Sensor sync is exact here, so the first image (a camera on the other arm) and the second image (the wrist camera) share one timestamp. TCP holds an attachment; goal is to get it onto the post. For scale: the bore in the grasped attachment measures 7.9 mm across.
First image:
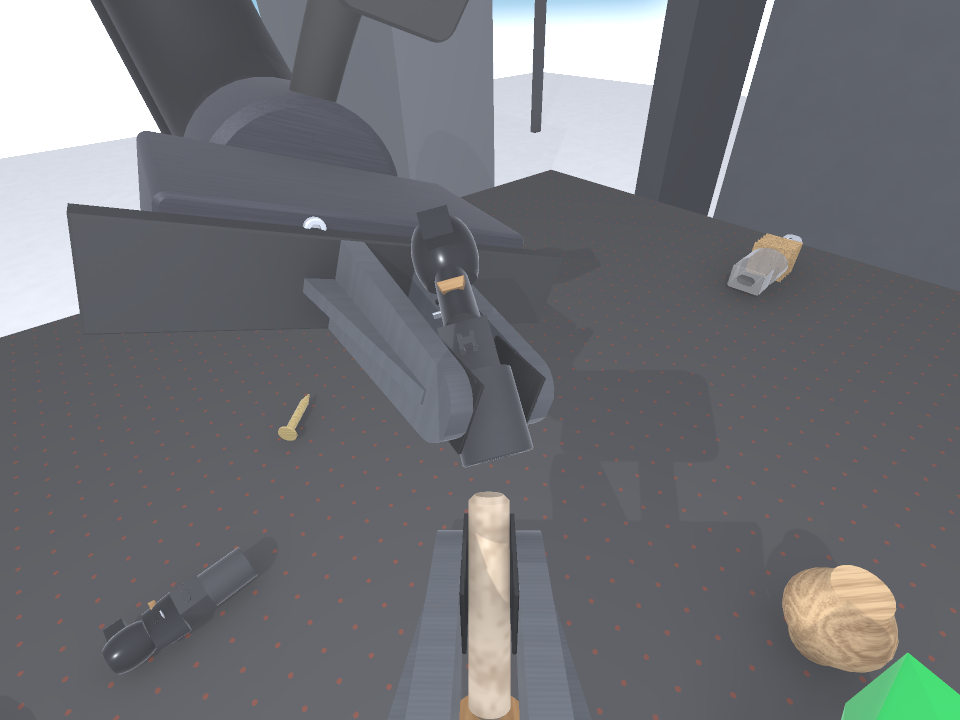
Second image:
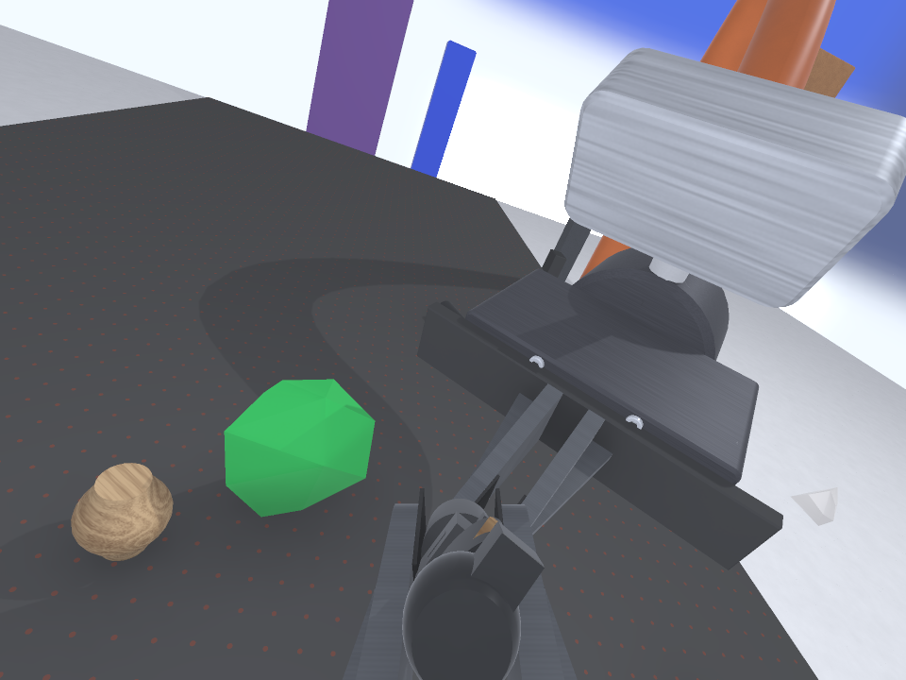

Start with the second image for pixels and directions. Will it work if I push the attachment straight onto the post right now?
Not yet. Swing the attachment's rear end 7° left and 15° toward the top of the picture, pivoting on its leading end. Shift the attachment 1.7 mm right and 0.7 mm toward the bottom of the picture. Then push it straight on.
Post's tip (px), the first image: (489, 494)
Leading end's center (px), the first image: (498, 458)
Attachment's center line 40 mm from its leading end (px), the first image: (446, 261)
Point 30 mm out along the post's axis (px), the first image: (488, 329)
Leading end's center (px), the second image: (459, 532)
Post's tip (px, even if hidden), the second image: (470, 537)
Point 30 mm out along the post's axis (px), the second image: (452, 529)
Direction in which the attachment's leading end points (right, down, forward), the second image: [0.01, 0.19, 0.98]
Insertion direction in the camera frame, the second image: [0.13, 0.44, 0.89]
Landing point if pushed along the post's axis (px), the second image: (462, 533)
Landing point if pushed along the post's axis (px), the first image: (498, 493)
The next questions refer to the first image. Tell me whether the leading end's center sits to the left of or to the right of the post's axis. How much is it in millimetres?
Right, 1.7 mm
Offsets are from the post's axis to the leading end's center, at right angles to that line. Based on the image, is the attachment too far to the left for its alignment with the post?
No
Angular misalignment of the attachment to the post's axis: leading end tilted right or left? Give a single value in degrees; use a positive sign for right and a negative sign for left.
15
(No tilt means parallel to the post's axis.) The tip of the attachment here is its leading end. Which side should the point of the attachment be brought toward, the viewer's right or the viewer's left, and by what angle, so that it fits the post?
The viewer's left, 15°
